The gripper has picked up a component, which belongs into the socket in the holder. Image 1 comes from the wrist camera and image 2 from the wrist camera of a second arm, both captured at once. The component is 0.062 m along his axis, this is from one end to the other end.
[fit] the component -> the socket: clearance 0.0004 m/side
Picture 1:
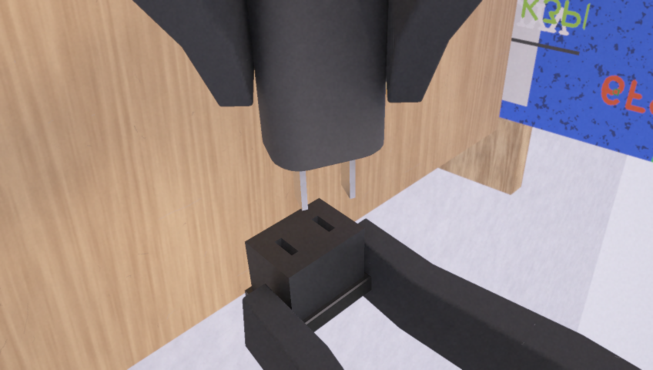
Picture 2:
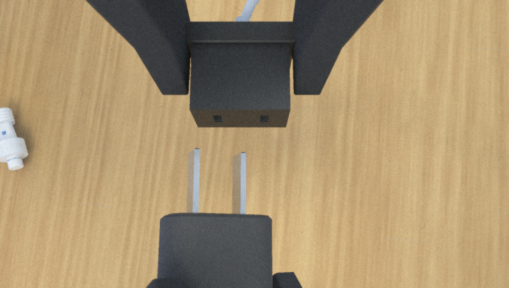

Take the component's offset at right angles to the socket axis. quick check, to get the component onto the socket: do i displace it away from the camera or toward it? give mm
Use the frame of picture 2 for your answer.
away from the camera, 1 mm

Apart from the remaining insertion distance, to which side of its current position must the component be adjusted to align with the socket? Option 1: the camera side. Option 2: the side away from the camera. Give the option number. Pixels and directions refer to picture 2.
2

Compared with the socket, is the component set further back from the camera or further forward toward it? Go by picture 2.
Further forward

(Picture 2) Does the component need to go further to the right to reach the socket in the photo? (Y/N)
Y
